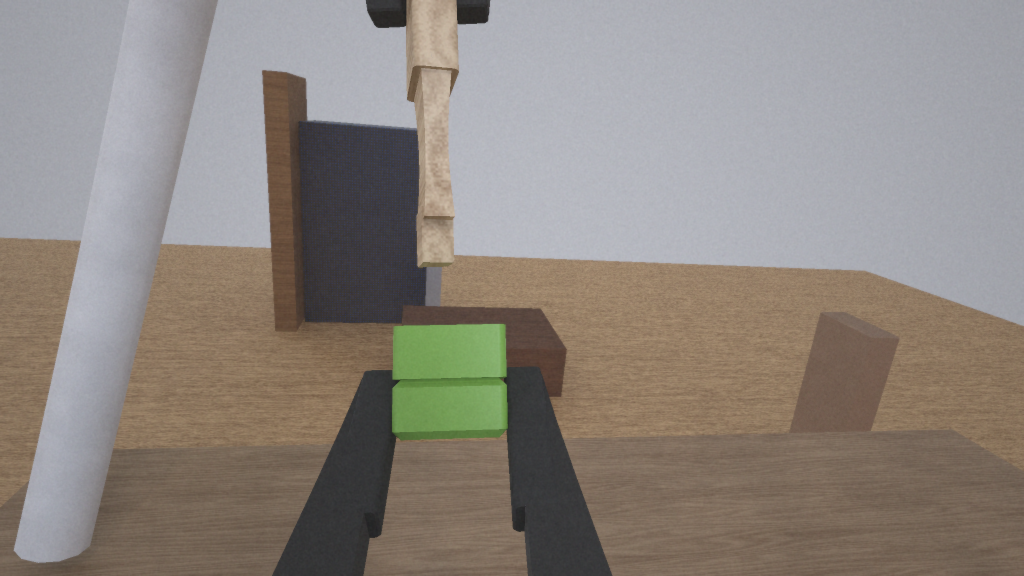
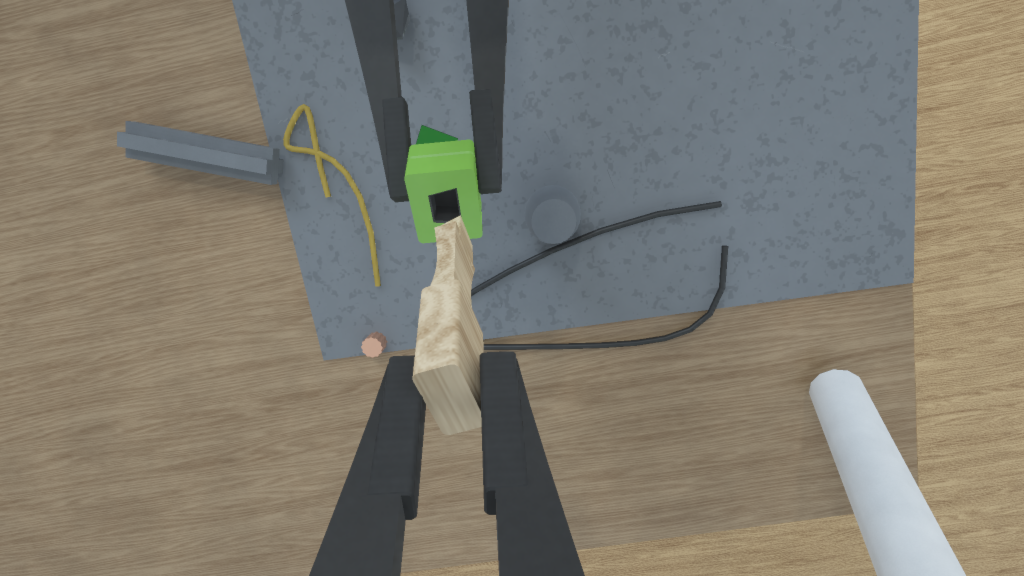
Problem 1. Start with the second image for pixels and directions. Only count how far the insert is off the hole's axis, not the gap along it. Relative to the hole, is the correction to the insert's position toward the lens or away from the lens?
Away from the lens
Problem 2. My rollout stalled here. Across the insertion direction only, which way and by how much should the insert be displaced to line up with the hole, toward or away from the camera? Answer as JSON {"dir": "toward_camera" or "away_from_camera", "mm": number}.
{"dir": "away_from_camera", "mm": 0.9}
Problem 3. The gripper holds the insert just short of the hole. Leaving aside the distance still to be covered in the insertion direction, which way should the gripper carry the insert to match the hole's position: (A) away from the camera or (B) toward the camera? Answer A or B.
A
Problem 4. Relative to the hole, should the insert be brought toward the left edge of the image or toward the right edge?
It should be brought toward the left edge.
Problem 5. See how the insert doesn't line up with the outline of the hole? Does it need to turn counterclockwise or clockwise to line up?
clockwise
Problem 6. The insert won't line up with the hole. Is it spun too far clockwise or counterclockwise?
It's spun 12° too far counterclockwise.
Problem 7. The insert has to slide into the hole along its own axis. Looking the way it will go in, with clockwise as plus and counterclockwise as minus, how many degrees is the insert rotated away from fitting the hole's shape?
-12°
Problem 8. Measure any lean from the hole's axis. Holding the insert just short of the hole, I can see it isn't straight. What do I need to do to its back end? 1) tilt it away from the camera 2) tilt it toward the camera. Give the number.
1
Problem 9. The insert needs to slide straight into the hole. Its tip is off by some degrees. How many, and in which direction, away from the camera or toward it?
7 degrees, away from the camera.
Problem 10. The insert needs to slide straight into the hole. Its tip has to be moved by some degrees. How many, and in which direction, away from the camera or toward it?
7 degrees, toward the camera.
